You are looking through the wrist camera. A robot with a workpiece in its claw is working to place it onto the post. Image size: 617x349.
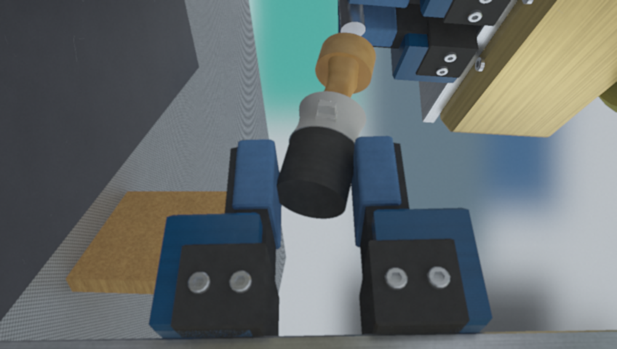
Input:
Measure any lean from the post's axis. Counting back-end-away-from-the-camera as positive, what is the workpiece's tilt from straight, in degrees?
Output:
-12 degrees

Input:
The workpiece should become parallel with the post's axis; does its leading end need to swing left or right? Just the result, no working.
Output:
Left

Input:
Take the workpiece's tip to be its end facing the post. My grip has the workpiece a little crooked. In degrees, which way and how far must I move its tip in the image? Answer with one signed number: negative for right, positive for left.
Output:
14°

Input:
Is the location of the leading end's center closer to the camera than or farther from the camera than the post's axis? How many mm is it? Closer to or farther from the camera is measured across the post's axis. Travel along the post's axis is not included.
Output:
Closer, 0.4 mm

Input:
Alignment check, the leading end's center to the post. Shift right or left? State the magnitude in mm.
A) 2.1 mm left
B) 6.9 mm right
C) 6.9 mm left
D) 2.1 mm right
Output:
D

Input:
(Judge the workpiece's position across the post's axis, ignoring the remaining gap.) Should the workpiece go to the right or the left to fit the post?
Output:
It should go to the right.
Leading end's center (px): (348, 53)
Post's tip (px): (353, 30)
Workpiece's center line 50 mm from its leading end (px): (312, 189)
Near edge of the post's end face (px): (352, 22)
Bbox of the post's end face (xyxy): [340, 22, 365, 38]
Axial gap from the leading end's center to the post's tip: 9.0 mm
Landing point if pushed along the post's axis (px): (346, 30)
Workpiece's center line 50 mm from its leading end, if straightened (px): (361, 206)
